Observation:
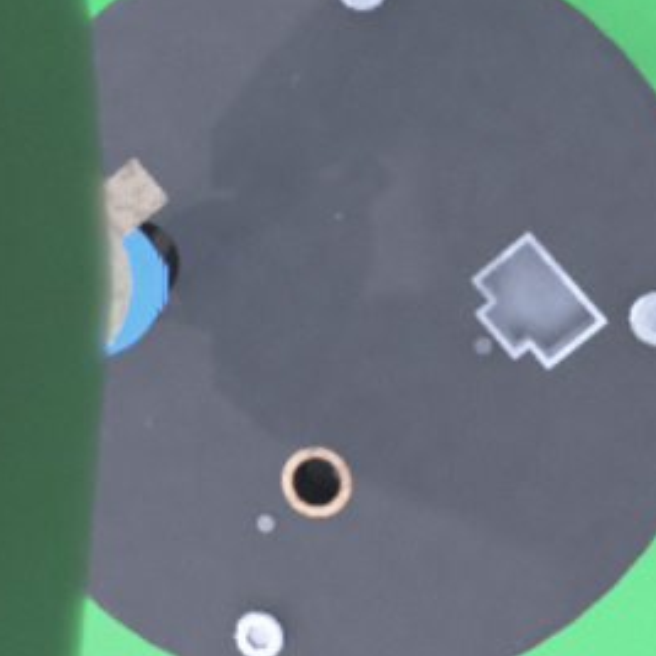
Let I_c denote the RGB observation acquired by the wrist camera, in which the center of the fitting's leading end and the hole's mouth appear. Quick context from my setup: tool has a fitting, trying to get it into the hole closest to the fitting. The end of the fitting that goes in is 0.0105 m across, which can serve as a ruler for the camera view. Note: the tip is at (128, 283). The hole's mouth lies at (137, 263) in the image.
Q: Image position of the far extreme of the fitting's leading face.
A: (89, 285)

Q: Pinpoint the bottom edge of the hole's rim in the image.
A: (140, 306)

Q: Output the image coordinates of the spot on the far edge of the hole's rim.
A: (96, 265)

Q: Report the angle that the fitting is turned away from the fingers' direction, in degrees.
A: 0°

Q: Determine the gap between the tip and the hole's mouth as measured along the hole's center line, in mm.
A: 3.5 mm

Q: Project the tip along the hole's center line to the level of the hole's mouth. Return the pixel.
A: (137, 283)

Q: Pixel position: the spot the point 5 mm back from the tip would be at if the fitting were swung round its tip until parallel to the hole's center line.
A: (115, 284)

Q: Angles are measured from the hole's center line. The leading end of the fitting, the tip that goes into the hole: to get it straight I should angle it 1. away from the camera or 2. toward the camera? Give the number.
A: 2

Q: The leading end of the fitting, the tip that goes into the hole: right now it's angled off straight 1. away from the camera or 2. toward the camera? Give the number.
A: 1

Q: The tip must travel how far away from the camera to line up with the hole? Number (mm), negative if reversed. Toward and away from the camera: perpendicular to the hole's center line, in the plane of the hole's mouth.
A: -0.2
